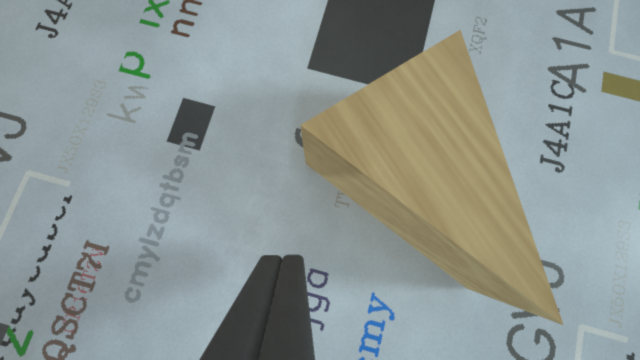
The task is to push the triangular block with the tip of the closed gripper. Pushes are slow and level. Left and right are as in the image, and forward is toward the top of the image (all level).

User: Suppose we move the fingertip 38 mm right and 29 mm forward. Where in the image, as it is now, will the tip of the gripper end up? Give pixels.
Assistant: (399, 180)

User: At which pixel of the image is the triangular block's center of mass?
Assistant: (410, 169)

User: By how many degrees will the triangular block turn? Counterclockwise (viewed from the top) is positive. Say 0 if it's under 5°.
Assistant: 0

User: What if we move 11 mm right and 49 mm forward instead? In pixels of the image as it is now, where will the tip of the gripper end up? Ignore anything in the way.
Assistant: (317, 121)
